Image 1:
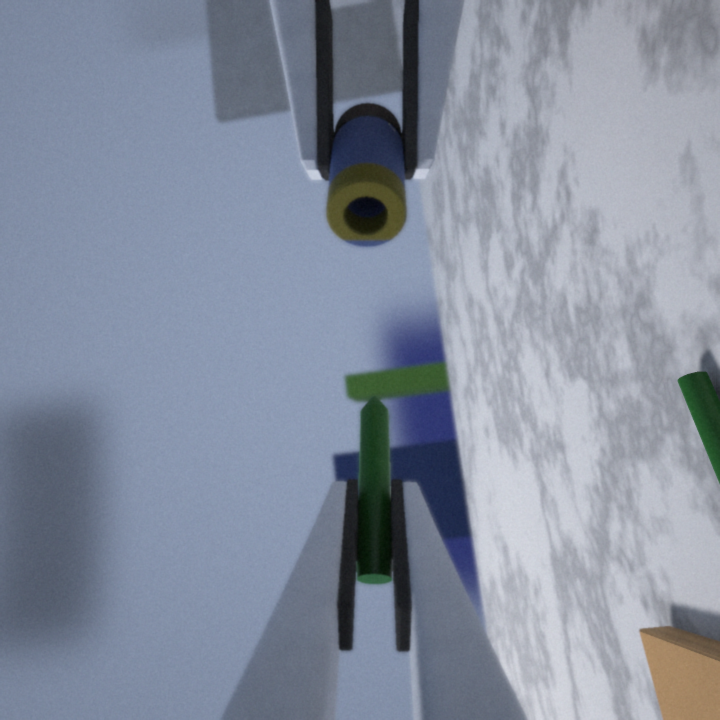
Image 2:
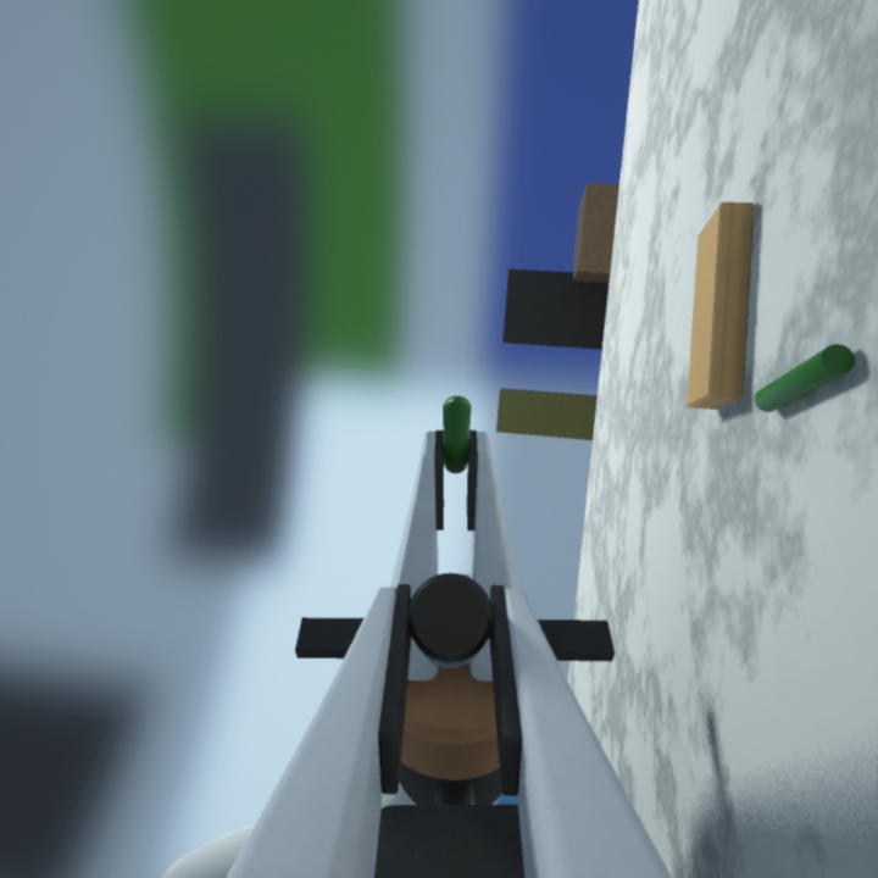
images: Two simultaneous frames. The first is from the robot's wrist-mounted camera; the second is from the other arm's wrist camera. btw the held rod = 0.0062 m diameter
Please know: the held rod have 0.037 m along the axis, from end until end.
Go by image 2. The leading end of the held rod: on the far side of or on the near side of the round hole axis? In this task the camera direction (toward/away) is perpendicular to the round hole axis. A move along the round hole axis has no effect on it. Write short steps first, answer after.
Image 2: tip at [457, 400], round hole at [450, 631]
Image 1: tip at [374, 397], round hole at [366, 216]
Let g be the gap along the axis, d the offset away from image 2's camera, and s the offset to the right in image 2
s ≈ 0.4 mm
In image 2 it looks -45.5 mm out along the axis: 0.09 g - 1.0 d + 0.02 s = -45.5
In image 1 it looks 38.0 mm out along the axis: 0.58 g + 0.82 d - 0.04 s = 38.0
Solving: g = 1.1 mm, d = 45.6 mm
Answer: Far side
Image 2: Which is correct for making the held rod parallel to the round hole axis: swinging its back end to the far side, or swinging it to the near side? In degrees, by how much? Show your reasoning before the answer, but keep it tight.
Tip at [457, 400]
30 mm back along its center line: [455, 452]
If it were straight, that would be at [455, 452]
The difference has a component of 0.0 px to the far side
At about 3.7 px/mm, that's 0.0 / 3.7 = 0.0 mm
Its back end leans asin(0.0 / 30) = 0° that way
Answer: 0°
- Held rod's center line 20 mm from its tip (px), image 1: [374, 483]
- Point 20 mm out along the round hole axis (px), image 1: [364, 313]
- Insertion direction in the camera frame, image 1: [0.02, -0.77, 0.63]
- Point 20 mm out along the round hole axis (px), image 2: [450, 640]
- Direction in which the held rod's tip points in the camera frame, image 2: [-0.01, -0.39, -0.92]
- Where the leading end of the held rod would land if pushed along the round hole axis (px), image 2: [457, 398]
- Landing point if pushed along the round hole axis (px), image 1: [374, 393]
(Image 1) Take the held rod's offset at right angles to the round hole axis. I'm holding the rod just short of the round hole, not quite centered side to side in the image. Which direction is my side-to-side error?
Rightward.
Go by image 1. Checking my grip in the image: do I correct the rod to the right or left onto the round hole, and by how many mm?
Left, 1.7 mm
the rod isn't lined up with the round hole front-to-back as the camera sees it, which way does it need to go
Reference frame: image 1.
forward, toward the camera
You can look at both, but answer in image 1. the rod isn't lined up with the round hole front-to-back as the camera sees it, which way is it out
back, away from the camera
